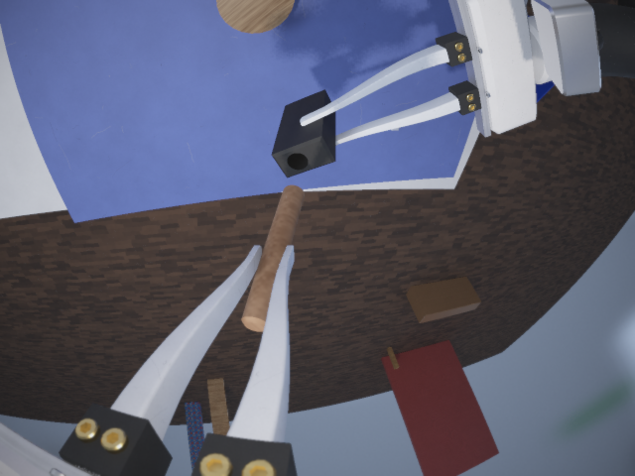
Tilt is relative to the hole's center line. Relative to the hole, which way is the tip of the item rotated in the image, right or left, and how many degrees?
Right, 6 degrees
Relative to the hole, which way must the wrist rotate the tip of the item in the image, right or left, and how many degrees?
Left, 6 degrees
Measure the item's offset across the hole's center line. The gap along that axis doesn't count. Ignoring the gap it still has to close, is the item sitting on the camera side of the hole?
No
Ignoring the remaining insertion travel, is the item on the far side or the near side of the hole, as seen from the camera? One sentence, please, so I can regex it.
It is on the far side.
